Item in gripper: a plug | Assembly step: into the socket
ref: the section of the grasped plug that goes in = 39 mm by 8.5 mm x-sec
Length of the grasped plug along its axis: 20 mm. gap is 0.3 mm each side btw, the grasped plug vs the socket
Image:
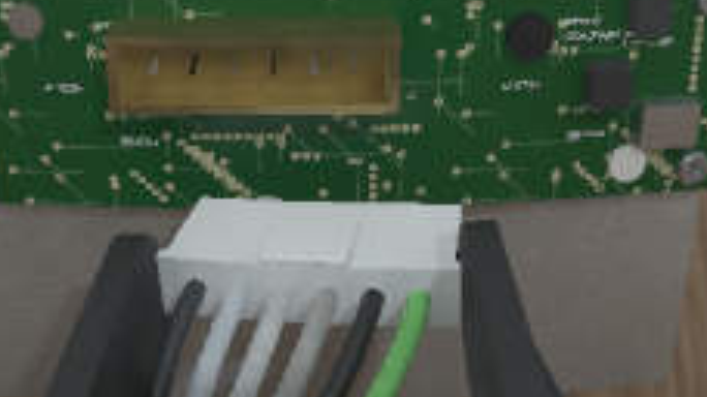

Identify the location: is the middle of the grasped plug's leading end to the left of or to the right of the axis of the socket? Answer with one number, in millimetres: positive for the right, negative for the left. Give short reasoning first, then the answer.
Leading end at [330, 226], socket at [252, 76]
Gap along the axis ≈ 4.2 mm
Pushed straight in, it lands at [329, 213]
Its miss has a component of 74.9 px to the right
Scale that way ≈ 6.74 px/mm
Offset = 74.9 / 6.74 = 11.1 mm
Final answer: 11.1

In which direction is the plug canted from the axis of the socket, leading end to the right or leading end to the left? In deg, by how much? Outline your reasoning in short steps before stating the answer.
Leading end at [330, 226]
10 mm back along its center line: [318, 259]
If it were straight, that would be at [333, 261]
The difference has a component of 14.8 px to the left
At about 7.15 px/mm, that's 14.8 / 7.15 = 2.1 mm
Its tail end leans asin(2.1 / 10) = 12° that way, so its leading end points to the right
Final answer: Right, 12°

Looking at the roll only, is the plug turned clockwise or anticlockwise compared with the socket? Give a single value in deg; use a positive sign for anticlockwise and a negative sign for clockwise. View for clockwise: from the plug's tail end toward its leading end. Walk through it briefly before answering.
Across its leading end, its midline runs from [204, 221] to [461, 228]
Matched to the socket, that would run from [204, 214] to [461, 235]
So it's rolled about 3° anticlockwise
Final answer: 3

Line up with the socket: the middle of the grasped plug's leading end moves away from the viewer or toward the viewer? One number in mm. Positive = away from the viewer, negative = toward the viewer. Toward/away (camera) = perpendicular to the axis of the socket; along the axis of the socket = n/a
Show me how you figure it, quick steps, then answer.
Leading end at [330, 226], socket at [252, 76]
Gap along the axis ≈ 4.2 mm
Pushed straight in, it lands at [329, 213]
Its miss has a component of 137.4 px away from the viewer
Scale that way ≈ 6.06 px/mm
Offset = 137.4 / 6.06 = 22.7 mm
Final answer: -22.7

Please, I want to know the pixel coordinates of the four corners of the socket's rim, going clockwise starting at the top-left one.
[116, 46], [389, 46], [388, 104], [119, 104]

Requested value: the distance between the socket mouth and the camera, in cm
14.6 cm
